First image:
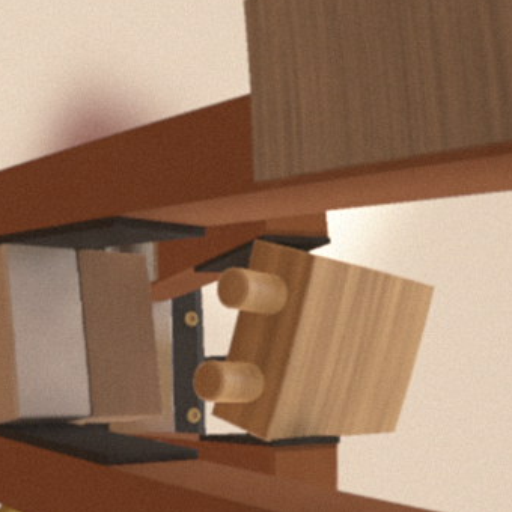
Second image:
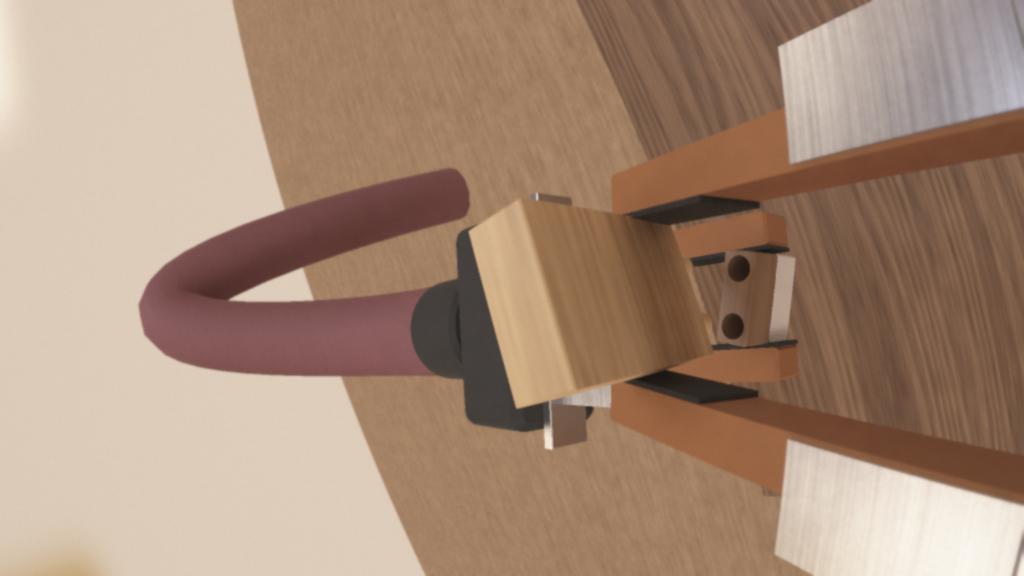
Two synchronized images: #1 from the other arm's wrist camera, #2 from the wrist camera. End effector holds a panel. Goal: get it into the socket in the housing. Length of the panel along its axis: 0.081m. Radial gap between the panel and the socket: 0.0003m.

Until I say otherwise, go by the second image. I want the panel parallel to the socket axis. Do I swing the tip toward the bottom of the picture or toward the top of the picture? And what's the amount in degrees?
Down, 1°
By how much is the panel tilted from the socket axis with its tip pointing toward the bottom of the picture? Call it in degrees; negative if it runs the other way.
-1
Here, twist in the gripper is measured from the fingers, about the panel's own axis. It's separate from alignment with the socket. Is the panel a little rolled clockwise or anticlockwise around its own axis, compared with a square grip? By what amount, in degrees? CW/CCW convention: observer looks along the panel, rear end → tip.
Anticlockwise, 20°
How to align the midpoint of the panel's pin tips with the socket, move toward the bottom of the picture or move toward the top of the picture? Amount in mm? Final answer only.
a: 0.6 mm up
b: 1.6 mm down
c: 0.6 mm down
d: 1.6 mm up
c
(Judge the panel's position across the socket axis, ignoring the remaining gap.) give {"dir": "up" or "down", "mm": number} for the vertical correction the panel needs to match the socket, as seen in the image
{"dir": "down", "mm": 0.6}
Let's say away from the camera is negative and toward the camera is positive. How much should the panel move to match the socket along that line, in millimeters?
+7.4 mm
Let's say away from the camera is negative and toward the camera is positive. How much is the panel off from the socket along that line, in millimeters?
-7.4 mm
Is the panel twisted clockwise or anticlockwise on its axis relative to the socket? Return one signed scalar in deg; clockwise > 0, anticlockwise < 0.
-27
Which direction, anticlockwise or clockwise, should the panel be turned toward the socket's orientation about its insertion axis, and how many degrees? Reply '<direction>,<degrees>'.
clockwise,27
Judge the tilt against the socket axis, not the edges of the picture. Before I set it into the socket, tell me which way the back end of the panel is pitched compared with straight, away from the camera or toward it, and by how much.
Toward the camera by 10°
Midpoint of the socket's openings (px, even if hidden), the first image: (137, 338)
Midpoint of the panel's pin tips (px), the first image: (219, 334)
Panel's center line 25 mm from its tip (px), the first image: (285, 341)
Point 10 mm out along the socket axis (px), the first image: (176, 340)
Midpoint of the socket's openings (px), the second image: (735, 297)
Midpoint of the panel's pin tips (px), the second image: (691, 296)
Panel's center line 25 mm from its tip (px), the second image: (653, 297)
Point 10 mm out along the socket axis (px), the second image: (719, 297)
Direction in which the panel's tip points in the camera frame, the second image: [0.68, -0.01, 0.74]
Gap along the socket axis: 15.1 mm
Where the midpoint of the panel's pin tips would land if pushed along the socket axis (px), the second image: (717, 295)
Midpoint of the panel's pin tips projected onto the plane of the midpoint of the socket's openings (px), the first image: (161, 333)
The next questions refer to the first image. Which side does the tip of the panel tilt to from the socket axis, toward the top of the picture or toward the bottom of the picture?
Up
